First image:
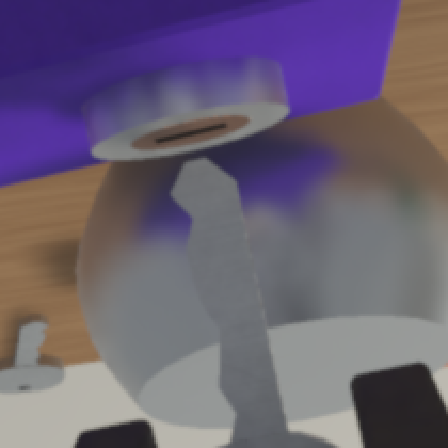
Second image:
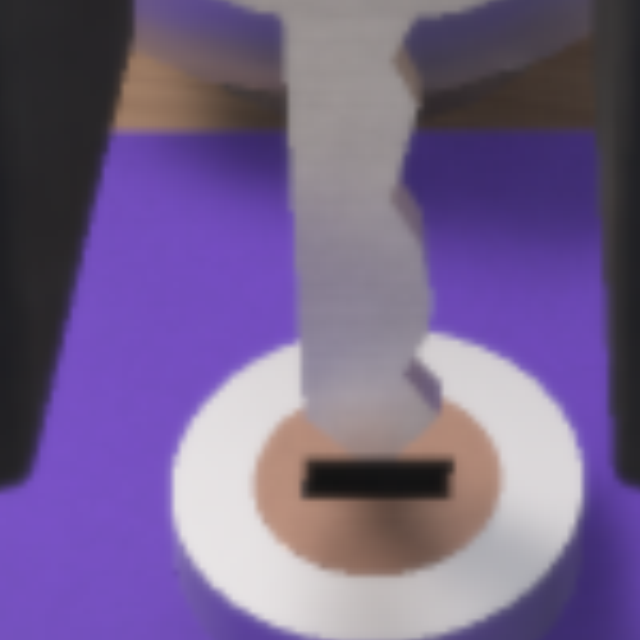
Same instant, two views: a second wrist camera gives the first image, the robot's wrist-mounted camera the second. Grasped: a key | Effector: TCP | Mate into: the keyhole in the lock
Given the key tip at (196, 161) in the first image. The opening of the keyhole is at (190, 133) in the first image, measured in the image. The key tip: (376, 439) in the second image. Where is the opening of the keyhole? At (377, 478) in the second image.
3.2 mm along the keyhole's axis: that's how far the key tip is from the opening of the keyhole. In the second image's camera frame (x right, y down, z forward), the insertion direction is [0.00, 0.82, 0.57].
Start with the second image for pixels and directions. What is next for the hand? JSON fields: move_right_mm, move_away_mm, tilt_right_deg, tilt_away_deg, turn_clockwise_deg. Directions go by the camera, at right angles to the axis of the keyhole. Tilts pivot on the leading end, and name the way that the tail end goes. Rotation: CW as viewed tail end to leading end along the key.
{"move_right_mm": 0.0, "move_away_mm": 0.1, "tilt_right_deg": 0, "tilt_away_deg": 0, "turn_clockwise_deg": 0}
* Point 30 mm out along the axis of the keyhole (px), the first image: (247, 400)
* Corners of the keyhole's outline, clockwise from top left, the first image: (152, 139), (225, 122), (227, 126), (157, 143)
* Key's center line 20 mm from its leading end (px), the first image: (234, 340)
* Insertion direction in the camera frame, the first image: [-0.21, -0.98, -0.02]
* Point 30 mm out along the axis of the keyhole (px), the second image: (364, 57)
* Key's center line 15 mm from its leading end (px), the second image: (369, 234)
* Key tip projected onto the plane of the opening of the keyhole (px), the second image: (377, 480)
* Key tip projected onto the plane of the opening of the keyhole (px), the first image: (190, 132)
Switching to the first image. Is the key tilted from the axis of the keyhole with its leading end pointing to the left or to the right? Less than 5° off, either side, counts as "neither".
neither
